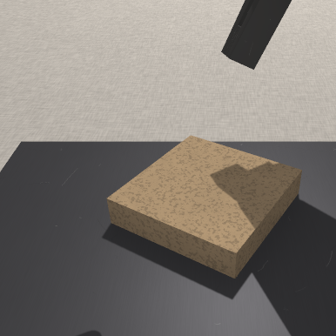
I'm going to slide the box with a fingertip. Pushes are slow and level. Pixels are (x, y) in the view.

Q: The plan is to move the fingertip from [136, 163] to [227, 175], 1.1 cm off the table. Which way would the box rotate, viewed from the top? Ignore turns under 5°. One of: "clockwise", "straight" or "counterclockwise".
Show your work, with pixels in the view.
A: In the view, it goes mostly right.
The center of mass is at [209, 195].
The push's line passes above the center of mass.
Pushing right, above the center of mass, turns it clockwise.
Answer: clockwise
